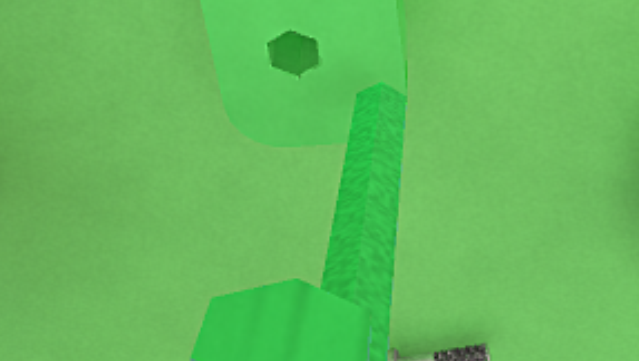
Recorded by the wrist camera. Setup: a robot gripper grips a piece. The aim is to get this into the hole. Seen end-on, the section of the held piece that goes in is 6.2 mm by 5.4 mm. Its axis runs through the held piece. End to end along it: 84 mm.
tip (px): (381, 106)

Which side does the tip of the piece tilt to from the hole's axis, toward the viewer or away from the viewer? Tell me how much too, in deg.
away, 16 degrees

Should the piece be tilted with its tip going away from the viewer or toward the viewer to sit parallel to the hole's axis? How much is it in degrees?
toward, 16 degrees
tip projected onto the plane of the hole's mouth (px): (381, 60)
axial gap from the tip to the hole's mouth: 8.1 mm

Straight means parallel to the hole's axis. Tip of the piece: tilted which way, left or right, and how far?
4° to the right

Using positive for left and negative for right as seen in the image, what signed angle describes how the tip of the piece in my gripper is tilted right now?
-4°
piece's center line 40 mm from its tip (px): (351, 334)

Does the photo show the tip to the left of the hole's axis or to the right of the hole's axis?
right

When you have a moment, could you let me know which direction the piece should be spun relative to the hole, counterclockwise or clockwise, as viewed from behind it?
Counterclockwise

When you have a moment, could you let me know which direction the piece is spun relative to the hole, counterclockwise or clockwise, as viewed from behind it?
Clockwise
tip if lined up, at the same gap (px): (287, 100)
